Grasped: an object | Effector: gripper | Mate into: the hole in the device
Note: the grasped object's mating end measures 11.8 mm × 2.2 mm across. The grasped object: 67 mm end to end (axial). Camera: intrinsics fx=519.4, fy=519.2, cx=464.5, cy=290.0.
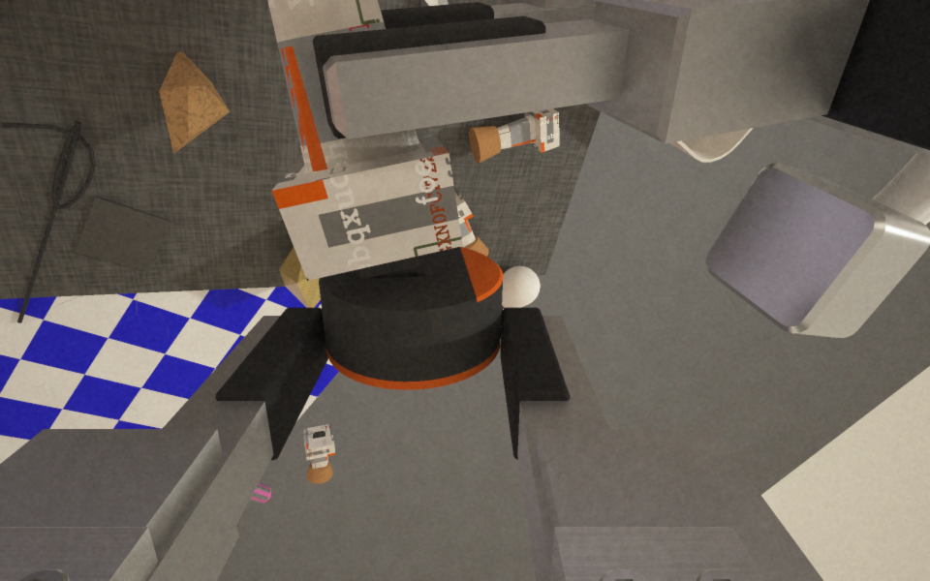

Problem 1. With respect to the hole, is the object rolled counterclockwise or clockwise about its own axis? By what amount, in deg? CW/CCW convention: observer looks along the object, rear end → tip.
counterclockwise, 2°
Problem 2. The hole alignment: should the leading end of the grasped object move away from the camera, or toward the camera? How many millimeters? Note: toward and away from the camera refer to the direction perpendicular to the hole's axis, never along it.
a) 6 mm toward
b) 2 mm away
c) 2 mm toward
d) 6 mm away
d
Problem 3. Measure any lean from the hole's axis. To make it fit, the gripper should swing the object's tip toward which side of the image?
Left
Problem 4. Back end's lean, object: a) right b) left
b
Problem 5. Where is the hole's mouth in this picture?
(397, 275)
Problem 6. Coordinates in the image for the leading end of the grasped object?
(393, 270)
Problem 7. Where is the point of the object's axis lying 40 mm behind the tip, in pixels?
(332, 36)
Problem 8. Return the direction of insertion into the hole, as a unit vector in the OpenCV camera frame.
[-0.01, 0.91, 0.41]
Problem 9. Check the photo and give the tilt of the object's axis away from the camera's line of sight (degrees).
69°
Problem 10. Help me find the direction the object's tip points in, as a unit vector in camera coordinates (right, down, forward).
[0.18, 0.89, 0.42]
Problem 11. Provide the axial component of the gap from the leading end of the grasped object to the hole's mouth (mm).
3 mm
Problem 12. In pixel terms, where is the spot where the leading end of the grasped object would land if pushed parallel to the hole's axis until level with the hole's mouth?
(393, 286)
